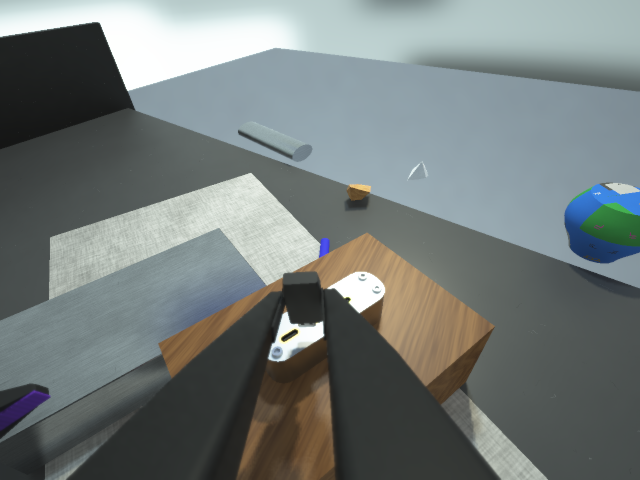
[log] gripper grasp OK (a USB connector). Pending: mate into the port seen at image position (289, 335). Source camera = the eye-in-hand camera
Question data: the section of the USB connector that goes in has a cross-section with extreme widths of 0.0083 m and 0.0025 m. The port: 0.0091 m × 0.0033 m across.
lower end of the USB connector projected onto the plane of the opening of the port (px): [308, 335]
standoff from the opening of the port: 8.2 mm
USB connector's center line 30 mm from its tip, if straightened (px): [302, 278]
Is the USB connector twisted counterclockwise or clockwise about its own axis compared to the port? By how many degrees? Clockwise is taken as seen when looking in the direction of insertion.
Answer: clockwise, 34°
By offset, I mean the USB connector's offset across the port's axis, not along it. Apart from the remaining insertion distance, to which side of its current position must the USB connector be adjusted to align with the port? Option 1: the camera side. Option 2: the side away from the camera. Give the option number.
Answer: 2
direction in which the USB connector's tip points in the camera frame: [0.04, 0.61, 0.79]
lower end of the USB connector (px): [307, 324]
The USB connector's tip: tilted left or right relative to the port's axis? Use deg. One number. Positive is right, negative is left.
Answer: 1
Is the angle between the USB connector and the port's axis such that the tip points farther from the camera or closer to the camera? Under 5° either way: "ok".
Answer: farther
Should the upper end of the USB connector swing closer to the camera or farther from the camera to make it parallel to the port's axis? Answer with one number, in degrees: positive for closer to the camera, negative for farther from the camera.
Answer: -11
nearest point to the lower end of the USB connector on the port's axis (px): [287, 324]
